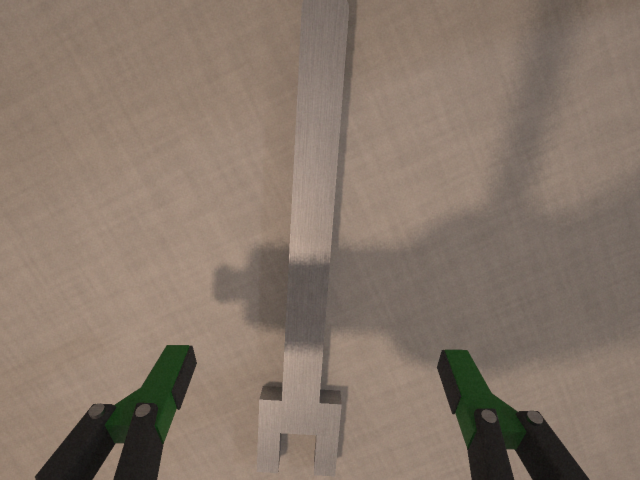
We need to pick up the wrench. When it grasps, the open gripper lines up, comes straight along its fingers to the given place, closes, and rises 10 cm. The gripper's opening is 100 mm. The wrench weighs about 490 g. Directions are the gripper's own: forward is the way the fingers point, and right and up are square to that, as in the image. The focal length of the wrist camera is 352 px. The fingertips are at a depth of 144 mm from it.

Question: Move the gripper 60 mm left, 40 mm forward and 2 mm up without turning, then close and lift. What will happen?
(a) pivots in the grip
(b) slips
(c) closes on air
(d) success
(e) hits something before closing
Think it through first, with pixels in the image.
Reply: Open fingertips: (99, 284) and (298, 287)
Their height above the table: 8 mm
Way in: a finger hits the wrench at (301, 303).
Answer: e

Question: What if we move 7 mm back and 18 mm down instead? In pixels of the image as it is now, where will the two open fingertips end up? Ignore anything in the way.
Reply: (197, 396) and (435, 400)

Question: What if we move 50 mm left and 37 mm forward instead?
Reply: (118, 292) and (318, 295)

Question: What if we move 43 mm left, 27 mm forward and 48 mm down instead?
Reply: (146, 373) and (328, 376)

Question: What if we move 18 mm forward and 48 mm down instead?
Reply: (221, 388) and (411, 391)

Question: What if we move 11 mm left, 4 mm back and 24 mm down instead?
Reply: (176, 396) and (405, 400)

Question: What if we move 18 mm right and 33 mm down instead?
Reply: (247, 403) and (464, 407)

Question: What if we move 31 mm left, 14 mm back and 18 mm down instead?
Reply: (114, 412) and (362, 416)
